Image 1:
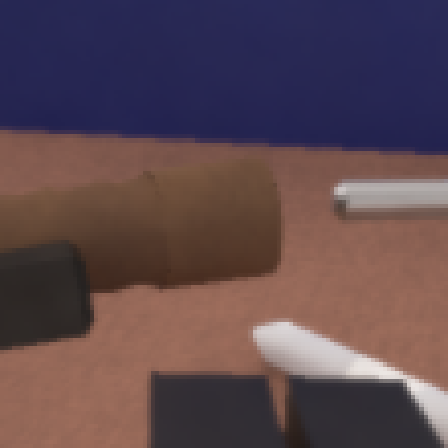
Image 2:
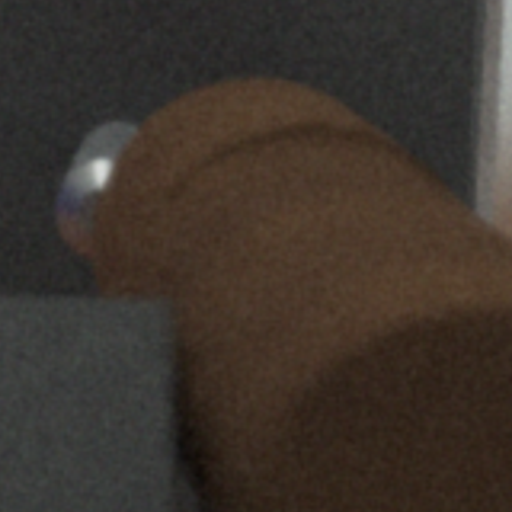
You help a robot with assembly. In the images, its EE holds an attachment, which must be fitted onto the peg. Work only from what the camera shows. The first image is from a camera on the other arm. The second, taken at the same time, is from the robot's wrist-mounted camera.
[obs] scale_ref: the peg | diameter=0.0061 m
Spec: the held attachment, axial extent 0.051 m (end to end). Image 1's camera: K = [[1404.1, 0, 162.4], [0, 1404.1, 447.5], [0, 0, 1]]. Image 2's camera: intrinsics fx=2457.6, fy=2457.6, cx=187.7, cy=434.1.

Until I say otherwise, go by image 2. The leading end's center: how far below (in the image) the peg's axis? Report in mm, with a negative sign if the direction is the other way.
0.2
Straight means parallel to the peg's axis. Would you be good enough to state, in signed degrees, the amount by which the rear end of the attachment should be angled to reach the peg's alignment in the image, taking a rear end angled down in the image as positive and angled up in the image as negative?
-5°
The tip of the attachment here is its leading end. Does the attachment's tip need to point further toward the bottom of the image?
Yes
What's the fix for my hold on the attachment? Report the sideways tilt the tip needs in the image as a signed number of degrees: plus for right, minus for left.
7°
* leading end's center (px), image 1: [265, 215]
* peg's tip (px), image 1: [333, 202]
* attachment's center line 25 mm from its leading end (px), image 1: [101, 238]
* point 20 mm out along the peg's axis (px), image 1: [206, 204]
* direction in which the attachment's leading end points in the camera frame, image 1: [0.97, -0.16, 0.20]
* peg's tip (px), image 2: [106, 213]
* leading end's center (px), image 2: [251, 239]
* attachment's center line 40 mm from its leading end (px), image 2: [410, 433]
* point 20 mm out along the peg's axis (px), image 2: [97, 250]
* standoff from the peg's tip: 12.4 mm
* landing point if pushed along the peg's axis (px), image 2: [244, 217]
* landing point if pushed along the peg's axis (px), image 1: [346, 214]
